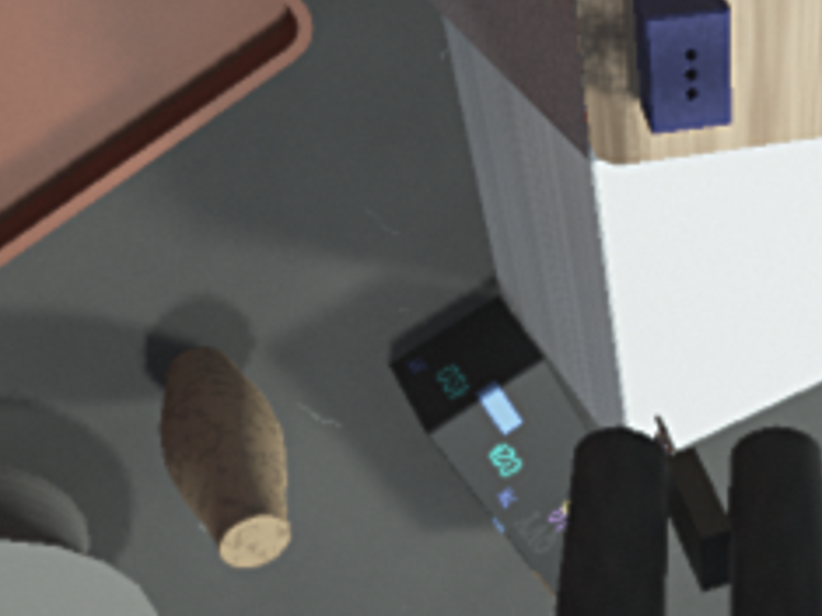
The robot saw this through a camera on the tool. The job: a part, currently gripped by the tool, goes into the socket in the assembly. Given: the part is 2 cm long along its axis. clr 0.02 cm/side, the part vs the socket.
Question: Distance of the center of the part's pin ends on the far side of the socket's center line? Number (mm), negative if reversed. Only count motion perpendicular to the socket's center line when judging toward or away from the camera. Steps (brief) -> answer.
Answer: Tip at (658, 433), socket at (690, 74)
Gap along the axis ≈ 26.8 mm
Pushed straight in, it lands at (619, 293)
Its miss has a component of 180.2 px further from the camera
Scale that way ≈ 6.62 px/mm
Offset = 180.2 / 6.62 = 27.2 mm
Final answer: 27.2

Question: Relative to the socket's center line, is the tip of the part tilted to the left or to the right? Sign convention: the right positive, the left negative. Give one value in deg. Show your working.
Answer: Tip at (658, 433)
10 mm back along its center line: (687, 495)
If it were straight, that would be at (676, 498)
The difference has a component of 11.2 px to the right
At about 9.3 px/mm, that's 11.2 / 9.3 = 1.2 mm
Its tail end leans asin(1.2 / 10) = 7° that way, so its tip points to the left
Final answer: -7
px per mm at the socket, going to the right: 8.4
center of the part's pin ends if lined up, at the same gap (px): (750, 194)
